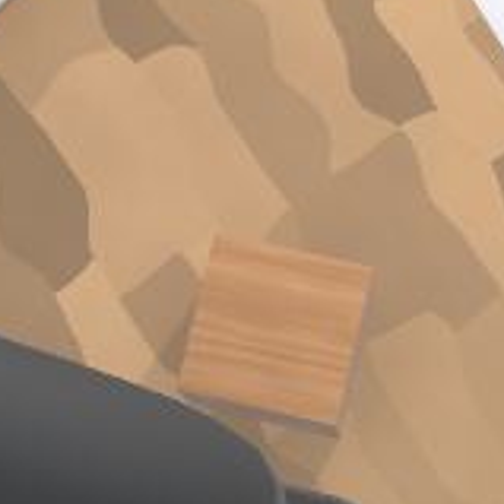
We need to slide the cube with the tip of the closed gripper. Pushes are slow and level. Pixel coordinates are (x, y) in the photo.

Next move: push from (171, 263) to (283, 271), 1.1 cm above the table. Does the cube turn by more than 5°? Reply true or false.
true
